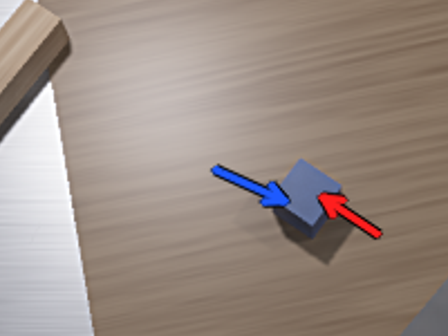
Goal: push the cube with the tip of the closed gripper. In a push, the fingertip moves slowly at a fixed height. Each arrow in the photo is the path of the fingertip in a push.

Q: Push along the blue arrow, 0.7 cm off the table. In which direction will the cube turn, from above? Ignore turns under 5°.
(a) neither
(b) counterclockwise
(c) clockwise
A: b
